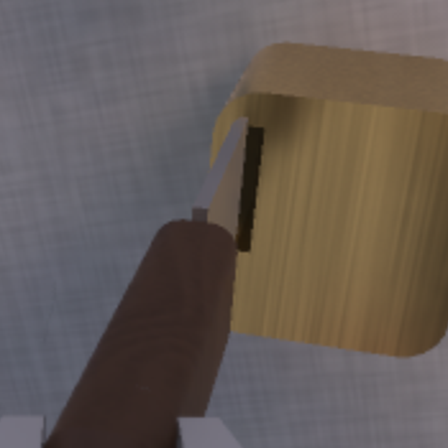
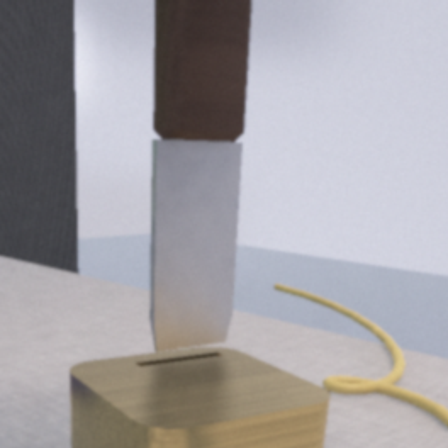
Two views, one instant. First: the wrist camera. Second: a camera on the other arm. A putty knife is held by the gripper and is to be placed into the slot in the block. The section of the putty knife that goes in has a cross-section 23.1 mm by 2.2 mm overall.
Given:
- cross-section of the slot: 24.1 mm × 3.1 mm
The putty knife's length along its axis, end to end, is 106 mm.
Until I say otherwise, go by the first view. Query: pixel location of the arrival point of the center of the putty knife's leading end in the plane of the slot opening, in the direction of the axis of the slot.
(241, 168)
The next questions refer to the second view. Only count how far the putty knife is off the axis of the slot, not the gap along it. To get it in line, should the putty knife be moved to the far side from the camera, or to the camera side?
To the camera side, 3.7 mm.
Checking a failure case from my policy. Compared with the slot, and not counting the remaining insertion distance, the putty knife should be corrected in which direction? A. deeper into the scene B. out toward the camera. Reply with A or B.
B
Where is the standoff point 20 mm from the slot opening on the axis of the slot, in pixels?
(183, 278)
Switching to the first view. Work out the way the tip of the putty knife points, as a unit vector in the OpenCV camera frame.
[0.22, -0.47, 0.85]
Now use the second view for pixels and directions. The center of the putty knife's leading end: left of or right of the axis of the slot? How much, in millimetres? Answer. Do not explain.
right, 2.6 mm
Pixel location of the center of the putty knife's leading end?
(191, 346)
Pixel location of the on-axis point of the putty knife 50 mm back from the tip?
(199, 133)
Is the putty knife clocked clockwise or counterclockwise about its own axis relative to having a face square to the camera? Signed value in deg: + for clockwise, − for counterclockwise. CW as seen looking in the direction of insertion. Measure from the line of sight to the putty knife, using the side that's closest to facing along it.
-33
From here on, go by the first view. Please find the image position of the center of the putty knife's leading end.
(239, 172)
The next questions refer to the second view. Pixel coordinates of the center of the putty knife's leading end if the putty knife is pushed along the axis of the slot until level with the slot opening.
(190, 355)
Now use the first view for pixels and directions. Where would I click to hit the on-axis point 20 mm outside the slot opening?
(233, 230)
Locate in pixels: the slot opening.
(248, 191)
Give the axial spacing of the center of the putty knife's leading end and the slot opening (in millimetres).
2.3 mm
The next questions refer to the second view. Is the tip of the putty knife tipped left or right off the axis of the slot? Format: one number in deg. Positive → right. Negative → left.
1
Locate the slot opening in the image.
(180, 359)
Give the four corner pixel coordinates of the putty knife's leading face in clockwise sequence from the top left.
(155, 350), (223, 341), (225, 342), (157, 352)
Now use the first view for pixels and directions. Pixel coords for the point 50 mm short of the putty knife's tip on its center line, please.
(192, 288)
